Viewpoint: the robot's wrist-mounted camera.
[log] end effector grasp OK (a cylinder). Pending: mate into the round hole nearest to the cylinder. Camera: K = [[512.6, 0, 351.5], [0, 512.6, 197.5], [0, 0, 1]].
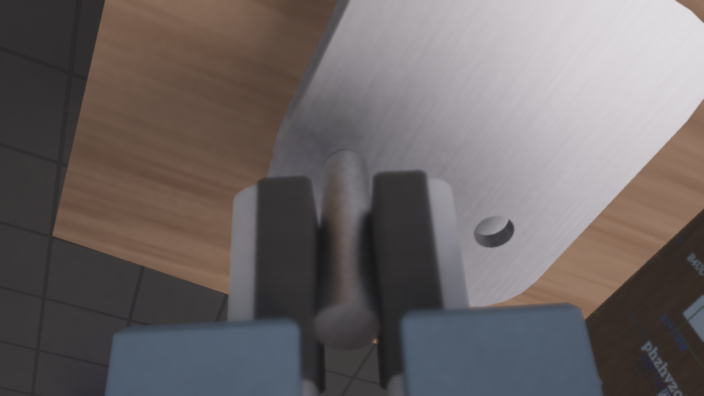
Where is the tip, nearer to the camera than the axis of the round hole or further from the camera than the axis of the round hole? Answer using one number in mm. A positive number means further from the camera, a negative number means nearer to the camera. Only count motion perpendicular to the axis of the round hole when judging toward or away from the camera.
-4
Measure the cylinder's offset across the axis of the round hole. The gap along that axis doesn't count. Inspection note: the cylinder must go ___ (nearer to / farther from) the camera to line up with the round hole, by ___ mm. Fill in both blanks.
Farther from, 4 mm
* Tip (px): (346, 169)
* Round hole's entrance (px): (345, 168)
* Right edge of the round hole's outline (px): (367, 168)
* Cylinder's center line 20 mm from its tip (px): (346, 232)
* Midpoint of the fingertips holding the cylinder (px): (343, 210)
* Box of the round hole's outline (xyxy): [323, 149, 367, 187]
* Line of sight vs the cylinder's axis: 31°
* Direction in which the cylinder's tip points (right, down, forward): [-0.01, -0.56, 0.83]
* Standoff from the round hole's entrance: 7 mm
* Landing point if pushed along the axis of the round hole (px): (346, 151)
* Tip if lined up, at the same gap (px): (345, 187)
